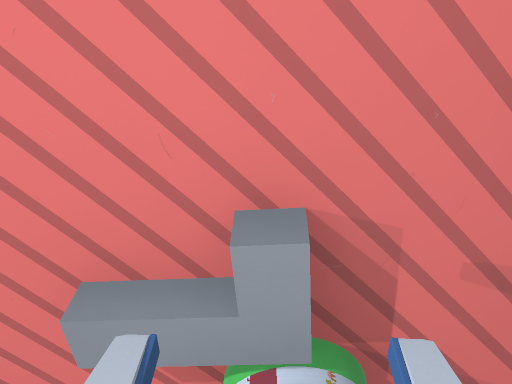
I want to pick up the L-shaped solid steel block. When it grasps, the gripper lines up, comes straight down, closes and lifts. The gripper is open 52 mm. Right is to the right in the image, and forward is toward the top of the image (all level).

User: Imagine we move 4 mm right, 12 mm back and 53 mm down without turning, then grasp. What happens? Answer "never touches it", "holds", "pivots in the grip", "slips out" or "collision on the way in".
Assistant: holds
